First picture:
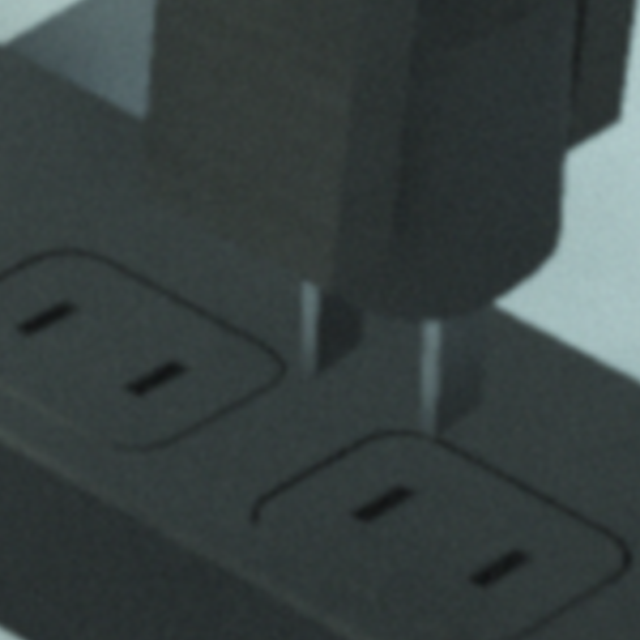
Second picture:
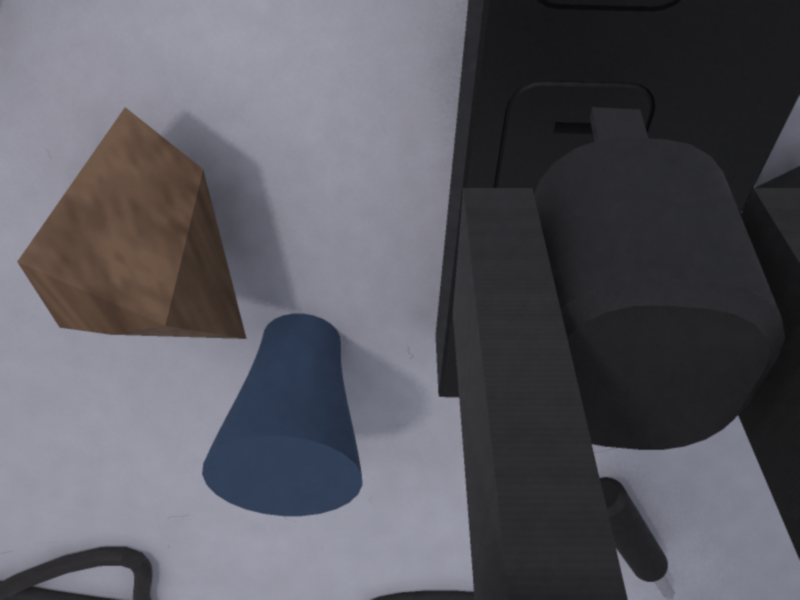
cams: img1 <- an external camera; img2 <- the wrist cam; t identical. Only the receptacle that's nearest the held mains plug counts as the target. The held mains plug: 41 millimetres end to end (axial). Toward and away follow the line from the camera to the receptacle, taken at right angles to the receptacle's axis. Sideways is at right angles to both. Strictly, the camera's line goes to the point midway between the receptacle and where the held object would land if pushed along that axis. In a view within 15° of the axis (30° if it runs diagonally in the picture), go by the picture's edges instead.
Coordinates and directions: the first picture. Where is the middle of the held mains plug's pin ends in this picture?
(391, 390)

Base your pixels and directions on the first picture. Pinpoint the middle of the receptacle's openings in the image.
(441, 535)

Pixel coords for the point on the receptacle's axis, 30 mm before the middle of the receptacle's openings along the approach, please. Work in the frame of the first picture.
(480, 225)

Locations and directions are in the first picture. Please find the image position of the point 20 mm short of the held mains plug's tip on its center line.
(398, 192)

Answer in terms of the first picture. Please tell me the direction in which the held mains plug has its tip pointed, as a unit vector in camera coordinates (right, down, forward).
[-0.03, 0.71, 0.70]

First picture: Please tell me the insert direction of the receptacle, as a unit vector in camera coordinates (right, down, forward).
[-0.09, 0.76, 0.64]

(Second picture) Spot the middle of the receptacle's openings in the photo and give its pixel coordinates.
(567, 163)

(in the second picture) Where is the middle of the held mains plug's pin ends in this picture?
(604, 152)

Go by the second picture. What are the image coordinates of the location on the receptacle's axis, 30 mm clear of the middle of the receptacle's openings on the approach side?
(608, 296)

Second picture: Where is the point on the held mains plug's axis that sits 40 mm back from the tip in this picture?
(647, 375)

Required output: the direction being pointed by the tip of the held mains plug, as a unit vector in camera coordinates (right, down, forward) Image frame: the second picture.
[0.11, -0.71, 0.69]

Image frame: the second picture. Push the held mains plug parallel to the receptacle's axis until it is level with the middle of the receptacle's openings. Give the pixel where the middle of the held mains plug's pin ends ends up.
(590, 117)

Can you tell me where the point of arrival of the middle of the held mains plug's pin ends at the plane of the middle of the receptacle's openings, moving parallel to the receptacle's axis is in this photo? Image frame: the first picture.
(380, 486)

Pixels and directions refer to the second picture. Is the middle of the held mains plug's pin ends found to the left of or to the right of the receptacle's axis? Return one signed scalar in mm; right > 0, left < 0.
5

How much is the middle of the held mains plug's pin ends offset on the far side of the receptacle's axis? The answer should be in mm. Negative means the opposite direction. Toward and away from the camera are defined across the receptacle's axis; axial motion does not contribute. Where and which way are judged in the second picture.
-6

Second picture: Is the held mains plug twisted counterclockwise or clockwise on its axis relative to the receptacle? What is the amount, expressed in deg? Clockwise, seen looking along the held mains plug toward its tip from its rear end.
Counterclockwise, 2°

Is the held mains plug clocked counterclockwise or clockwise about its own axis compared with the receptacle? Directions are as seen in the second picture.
Counterclockwise

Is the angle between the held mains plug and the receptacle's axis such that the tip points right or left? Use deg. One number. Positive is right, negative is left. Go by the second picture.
5

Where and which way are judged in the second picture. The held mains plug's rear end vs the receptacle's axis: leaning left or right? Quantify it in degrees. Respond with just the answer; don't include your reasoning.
Left, 5°

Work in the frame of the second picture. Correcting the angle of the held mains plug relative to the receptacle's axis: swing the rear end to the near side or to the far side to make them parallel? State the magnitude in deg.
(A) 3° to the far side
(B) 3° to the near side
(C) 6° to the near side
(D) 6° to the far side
A

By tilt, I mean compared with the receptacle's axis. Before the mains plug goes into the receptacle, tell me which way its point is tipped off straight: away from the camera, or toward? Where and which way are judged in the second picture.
Away

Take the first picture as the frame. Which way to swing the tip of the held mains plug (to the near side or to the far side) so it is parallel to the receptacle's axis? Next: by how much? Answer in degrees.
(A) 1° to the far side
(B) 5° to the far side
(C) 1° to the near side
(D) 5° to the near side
D

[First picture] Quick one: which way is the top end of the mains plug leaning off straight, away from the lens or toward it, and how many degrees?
Toward the lens, 5°
